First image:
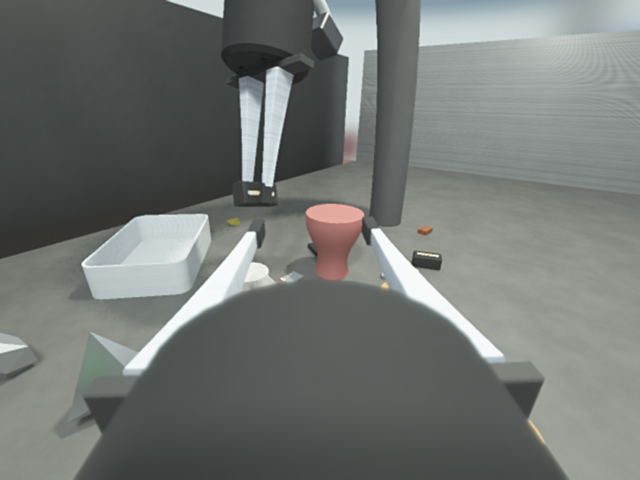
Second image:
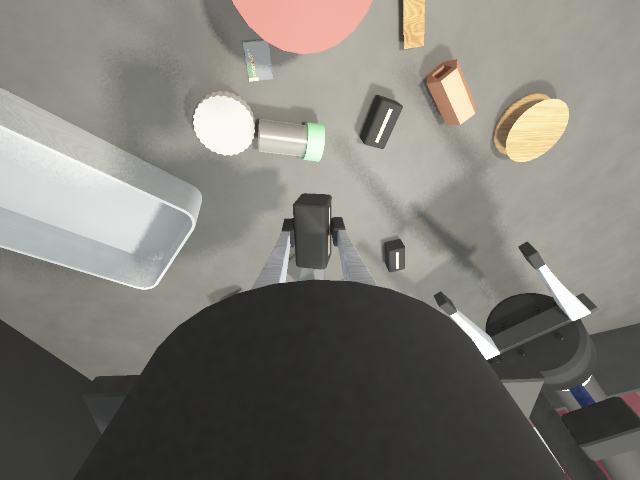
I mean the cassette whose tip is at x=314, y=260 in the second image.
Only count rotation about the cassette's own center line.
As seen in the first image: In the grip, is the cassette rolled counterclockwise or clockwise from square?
Counterclockwise
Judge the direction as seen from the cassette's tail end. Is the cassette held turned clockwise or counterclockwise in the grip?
Clockwise
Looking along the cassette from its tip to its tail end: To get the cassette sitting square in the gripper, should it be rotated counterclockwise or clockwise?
Clockwise
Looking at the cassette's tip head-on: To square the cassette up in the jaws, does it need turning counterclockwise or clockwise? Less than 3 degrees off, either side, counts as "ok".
Clockwise
